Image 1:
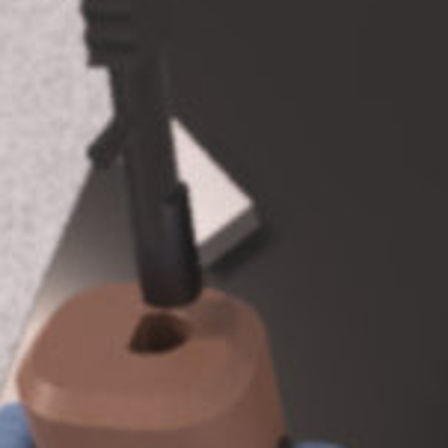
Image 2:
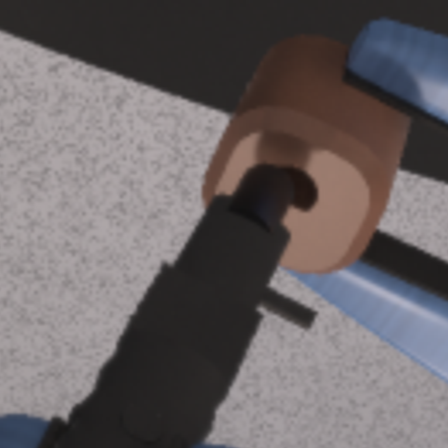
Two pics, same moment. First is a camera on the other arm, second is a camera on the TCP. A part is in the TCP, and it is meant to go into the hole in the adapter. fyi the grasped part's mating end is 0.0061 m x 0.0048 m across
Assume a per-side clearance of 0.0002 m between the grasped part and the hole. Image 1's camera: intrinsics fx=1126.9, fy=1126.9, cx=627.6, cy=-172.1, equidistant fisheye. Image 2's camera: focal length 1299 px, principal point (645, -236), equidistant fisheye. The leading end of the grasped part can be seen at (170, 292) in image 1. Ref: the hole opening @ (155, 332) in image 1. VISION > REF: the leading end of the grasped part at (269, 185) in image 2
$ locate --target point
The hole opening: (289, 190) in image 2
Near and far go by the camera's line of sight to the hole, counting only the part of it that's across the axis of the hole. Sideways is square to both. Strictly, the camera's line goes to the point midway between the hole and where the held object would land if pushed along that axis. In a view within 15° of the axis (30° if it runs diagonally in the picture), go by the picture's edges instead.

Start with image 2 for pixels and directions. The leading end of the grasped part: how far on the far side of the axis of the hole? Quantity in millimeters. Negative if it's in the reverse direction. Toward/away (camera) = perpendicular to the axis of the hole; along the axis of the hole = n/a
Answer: -1.4
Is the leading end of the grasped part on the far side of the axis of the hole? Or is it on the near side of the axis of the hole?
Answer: Near side
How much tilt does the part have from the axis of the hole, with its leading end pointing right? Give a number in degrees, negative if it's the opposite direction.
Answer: 3
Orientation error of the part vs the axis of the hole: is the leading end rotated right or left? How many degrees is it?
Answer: 3° right
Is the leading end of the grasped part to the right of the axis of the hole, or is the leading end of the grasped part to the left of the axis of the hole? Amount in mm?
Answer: 2.3 mm left
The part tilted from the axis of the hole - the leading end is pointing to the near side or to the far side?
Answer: Far side
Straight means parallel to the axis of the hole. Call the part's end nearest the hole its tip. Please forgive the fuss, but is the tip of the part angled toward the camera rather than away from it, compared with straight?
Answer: No
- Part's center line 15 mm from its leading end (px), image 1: (145, 135)
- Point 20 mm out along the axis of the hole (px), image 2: (247, 297)
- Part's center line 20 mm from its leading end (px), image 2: (215, 286)
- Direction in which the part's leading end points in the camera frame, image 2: [0.01, -0.21, 0.98]
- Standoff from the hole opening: 2.7 mm
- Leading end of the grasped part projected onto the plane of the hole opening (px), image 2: (274, 172)
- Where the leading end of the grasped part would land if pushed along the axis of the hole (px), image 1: (176, 317)
